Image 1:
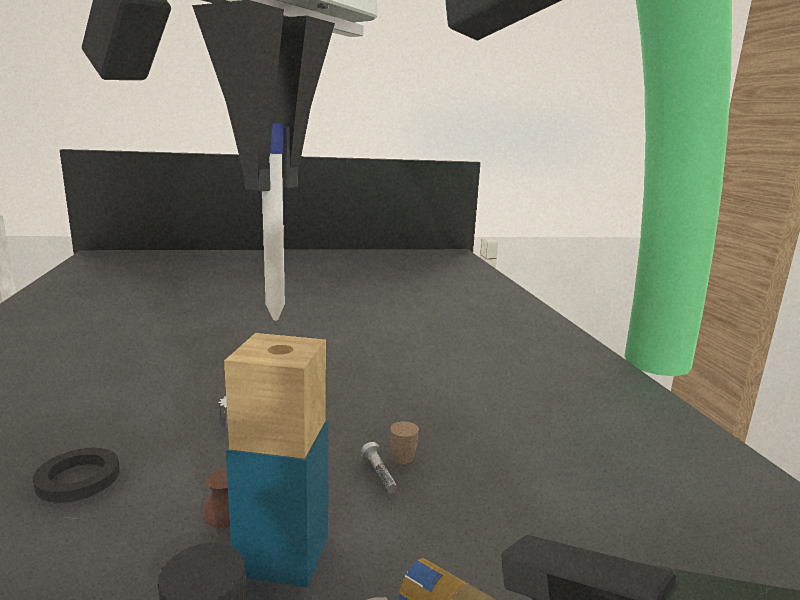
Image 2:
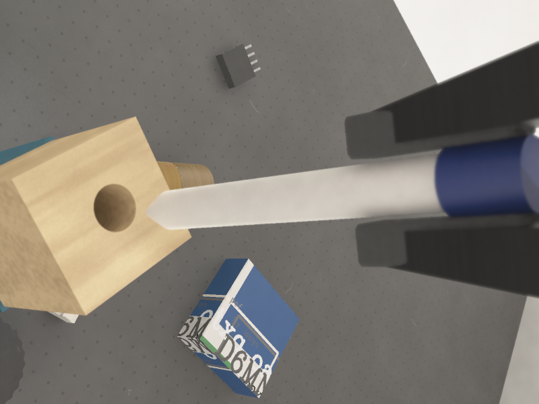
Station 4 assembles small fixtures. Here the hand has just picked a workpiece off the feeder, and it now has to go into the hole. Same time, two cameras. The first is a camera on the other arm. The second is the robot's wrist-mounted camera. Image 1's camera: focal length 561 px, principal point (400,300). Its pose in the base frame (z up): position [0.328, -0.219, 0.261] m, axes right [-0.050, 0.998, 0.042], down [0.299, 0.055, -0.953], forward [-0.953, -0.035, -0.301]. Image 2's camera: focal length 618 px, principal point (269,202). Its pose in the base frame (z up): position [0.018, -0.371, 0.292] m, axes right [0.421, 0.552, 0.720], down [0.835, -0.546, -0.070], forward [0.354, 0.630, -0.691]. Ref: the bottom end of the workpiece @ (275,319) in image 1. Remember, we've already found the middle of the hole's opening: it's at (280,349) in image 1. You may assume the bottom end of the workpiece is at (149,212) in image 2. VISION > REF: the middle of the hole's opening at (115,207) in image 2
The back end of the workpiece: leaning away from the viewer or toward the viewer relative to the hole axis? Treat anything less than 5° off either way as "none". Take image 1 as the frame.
none
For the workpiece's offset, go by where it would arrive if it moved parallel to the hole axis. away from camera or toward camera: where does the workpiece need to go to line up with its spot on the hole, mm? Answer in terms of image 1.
away from camera, 1 mm
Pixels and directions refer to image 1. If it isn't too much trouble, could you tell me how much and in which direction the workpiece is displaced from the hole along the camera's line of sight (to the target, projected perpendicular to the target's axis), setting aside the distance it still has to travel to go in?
1 mm toward the camera
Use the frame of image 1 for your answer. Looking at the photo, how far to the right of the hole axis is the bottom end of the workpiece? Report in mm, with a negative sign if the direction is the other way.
-2
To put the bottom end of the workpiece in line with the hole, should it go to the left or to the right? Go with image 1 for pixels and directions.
Right
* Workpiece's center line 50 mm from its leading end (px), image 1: (273,221)
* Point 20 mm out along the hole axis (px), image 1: (279,313)
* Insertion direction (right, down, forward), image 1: [-0.04, 0.95, 0.30]
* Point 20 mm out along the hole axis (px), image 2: (159,202)
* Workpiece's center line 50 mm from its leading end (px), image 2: (299,197)
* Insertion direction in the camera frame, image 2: [-0.72, 0.07, 0.69]
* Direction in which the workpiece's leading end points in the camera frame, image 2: [-0.72, 0.07, 0.69]
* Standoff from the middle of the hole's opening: 17 mm
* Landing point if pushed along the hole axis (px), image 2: (113,215)
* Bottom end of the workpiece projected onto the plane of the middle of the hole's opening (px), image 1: (276,350)
